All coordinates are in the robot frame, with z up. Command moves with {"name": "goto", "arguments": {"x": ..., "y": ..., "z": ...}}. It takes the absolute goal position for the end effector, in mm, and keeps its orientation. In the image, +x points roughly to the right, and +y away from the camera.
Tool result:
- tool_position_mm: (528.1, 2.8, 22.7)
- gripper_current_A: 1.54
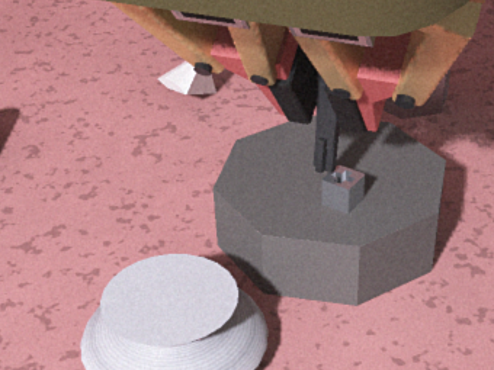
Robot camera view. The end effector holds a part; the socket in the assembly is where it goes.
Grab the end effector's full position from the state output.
(528.1, 2.8, 22.7)
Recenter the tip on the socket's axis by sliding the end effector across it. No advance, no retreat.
{"name": "goto", "arguments": {"x": 533.8, "y": 0.0, "z": 22.7}}
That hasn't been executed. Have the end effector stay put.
{"name": "goto", "arguments": {"x": 528.1, "y": 2.8, "z": 22.7}}
